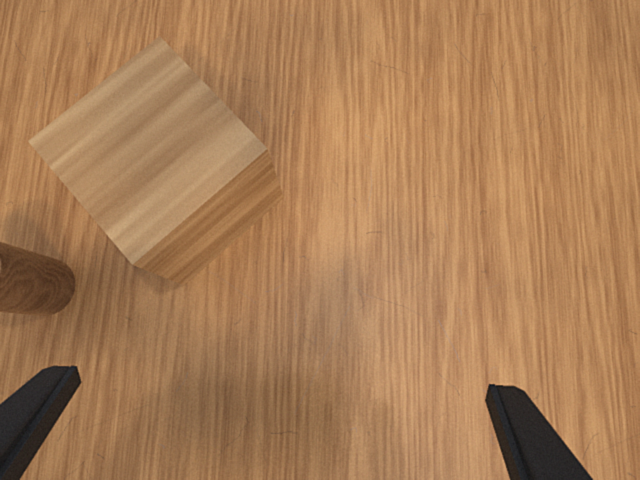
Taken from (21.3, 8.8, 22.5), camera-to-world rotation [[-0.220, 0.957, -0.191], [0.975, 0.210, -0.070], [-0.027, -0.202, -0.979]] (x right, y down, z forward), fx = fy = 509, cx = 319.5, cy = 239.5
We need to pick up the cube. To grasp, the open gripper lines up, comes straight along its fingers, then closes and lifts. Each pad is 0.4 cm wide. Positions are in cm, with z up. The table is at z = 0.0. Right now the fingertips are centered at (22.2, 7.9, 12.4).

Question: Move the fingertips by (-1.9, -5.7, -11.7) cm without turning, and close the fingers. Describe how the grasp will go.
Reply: The fingers miss it, and close on air.

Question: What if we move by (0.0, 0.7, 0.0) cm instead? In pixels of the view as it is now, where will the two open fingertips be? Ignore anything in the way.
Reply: (112, 381) and (521, 399)

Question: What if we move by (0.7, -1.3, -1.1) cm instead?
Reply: (38, 391) and (403, 407)

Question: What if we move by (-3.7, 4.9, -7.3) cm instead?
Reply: (353, 285) and (585, 294)

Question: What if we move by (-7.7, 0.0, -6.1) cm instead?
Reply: (237, 137) and (468, 143)
